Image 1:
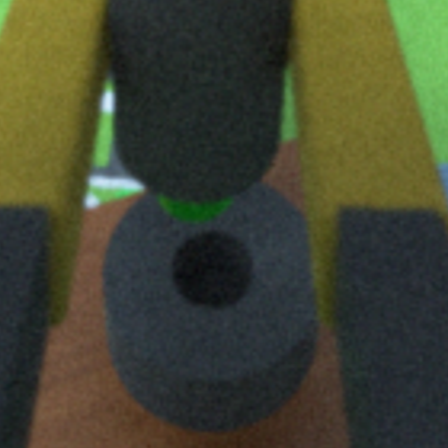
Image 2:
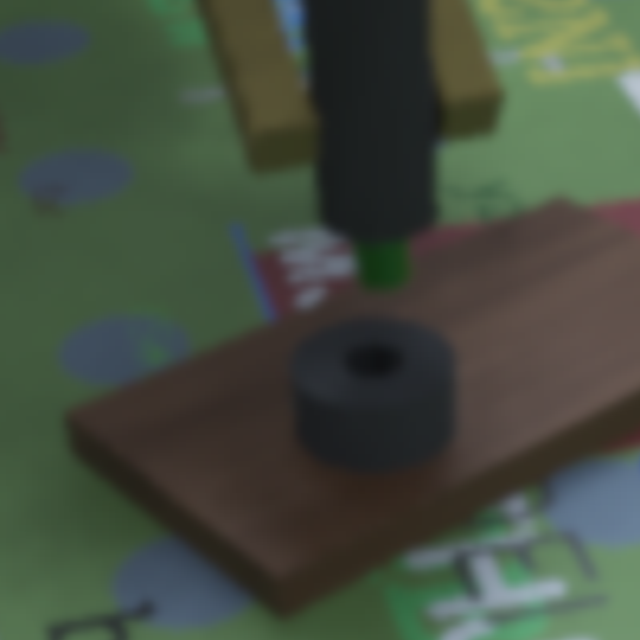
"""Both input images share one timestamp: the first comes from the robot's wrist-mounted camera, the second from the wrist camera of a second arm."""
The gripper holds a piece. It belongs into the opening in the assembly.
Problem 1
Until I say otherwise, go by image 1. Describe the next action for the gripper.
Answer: Shift the piece 1.7 mm right and 0.8 mm to the near side. Then push it straight in.

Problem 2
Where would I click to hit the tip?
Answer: [195, 189]

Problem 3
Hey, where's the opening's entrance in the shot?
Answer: [213, 269]

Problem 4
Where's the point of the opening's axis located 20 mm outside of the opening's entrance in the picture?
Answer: [214, 149]

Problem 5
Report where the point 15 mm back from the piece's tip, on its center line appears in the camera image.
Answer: [198, 88]

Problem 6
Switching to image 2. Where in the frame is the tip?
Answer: [383, 277]

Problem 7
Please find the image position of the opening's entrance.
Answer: [372, 360]

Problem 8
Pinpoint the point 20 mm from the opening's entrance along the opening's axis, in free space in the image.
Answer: [365, 225]

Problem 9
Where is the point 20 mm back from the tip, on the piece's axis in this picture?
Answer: [373, 135]

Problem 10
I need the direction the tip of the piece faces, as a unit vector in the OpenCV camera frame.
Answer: [0.00, 0.77, 0.64]

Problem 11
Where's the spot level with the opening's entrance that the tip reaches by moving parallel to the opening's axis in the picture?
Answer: [387, 361]

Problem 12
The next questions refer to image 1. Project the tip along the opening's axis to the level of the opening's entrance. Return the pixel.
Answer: [195, 262]
